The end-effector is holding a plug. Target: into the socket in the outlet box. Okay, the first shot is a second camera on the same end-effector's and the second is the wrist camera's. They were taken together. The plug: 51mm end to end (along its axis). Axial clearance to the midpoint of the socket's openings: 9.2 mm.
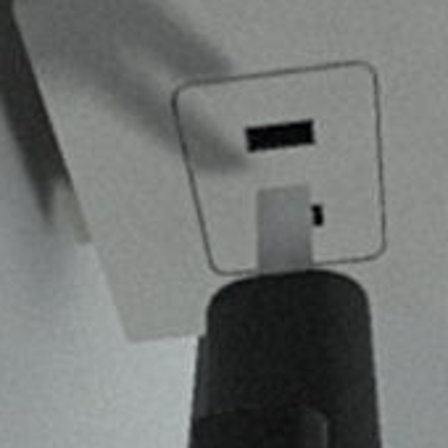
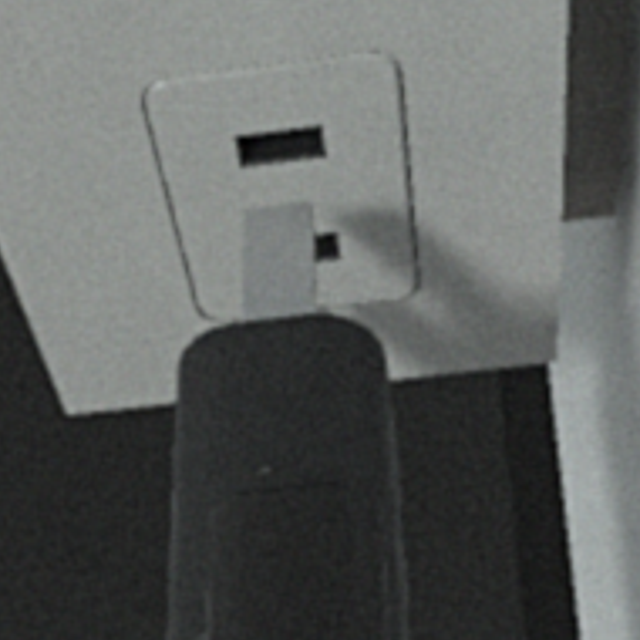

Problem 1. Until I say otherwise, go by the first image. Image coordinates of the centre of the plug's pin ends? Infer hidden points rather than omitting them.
[289, 231]
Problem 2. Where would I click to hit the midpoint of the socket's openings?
[285, 178]
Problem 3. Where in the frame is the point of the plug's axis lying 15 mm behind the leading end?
[292, 320]
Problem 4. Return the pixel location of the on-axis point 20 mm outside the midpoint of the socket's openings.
[289, 292]
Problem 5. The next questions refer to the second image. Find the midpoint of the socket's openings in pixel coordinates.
[290, 200]
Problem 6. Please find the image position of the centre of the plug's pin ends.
[288, 261]
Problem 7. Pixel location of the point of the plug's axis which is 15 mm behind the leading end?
[290, 377]
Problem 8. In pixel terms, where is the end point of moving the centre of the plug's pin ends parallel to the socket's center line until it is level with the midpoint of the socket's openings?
[287, 196]
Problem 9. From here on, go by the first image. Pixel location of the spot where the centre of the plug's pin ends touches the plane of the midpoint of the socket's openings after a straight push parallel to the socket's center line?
[287, 181]
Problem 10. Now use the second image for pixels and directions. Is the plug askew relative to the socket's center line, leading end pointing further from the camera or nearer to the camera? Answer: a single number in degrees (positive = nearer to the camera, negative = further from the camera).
0.3
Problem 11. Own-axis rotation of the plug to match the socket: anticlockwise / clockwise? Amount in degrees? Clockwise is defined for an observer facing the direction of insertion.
0.0 deg
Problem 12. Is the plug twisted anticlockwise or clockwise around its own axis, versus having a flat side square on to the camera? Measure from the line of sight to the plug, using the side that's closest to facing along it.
Anticlockwise
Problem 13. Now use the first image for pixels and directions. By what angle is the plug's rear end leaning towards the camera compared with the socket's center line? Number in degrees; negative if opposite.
0.3
